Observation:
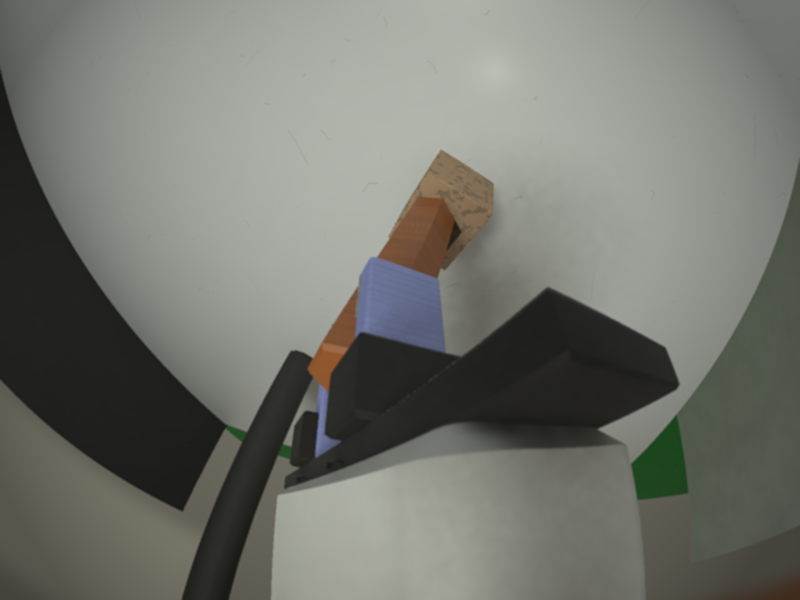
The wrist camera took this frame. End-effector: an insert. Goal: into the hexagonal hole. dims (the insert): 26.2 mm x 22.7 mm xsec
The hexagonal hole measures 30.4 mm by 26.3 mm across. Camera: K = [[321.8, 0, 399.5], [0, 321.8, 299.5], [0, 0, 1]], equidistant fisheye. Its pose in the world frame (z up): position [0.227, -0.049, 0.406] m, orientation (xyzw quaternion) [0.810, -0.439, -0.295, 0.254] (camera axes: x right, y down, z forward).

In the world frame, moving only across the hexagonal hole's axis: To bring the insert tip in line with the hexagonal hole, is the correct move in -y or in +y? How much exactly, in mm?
-y, 6.7 mm
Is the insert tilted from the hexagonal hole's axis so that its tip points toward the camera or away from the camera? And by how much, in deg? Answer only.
away, 7 deg
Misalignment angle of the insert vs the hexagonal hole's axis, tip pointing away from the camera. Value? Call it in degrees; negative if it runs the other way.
7
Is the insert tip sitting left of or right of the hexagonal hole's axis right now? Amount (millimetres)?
left, 4.6 mm
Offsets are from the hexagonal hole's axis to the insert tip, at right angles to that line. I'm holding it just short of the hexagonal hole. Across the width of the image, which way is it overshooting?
To the left.
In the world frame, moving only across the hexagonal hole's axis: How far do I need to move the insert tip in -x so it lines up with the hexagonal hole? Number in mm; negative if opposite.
8.2
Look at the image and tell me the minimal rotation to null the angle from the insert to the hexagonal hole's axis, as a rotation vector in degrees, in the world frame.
[3, -7, 0]
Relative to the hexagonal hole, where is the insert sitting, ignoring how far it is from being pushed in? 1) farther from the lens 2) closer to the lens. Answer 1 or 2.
2
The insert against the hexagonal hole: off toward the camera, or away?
toward the camera
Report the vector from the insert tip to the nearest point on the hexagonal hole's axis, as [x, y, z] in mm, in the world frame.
[-8.2, -6.7, 0.0]
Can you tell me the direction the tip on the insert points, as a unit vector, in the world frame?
[-0.12, -0.06, -0.99]
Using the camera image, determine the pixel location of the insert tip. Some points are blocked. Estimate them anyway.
(430, 217)
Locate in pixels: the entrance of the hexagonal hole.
(435, 229)
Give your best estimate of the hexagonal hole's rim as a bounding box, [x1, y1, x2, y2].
[410, 207, 460, 249]
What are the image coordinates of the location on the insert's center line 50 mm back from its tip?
(409, 261)
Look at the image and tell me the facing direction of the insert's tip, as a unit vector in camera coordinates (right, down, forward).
[0.25, -0.57, 0.78]
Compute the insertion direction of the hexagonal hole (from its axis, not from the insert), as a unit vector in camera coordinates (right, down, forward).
[0.26, -0.67, 0.70]
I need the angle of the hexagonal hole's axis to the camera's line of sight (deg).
32 deg
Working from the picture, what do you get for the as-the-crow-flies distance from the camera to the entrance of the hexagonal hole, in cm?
18.2 cm
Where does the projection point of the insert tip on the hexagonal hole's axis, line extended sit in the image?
(433, 234)
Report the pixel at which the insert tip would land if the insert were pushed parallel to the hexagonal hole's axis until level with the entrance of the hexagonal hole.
(432, 212)
